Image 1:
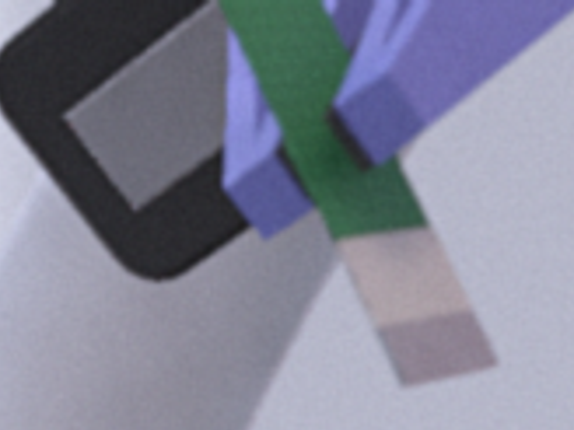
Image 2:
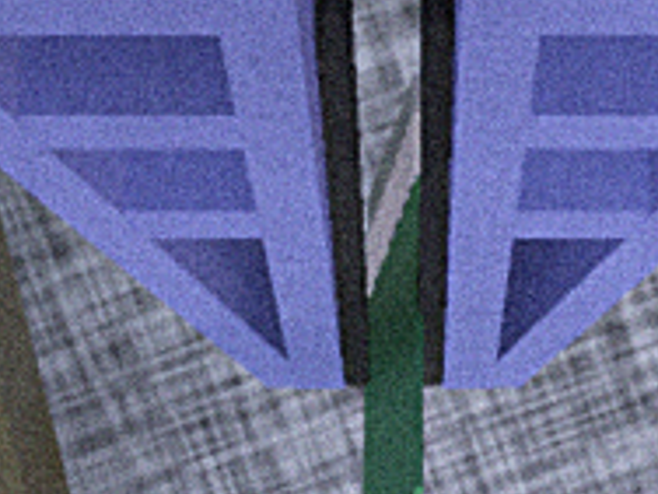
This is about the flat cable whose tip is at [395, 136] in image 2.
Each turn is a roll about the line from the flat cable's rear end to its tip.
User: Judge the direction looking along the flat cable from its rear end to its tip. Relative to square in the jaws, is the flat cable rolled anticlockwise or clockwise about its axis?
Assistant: Clockwise
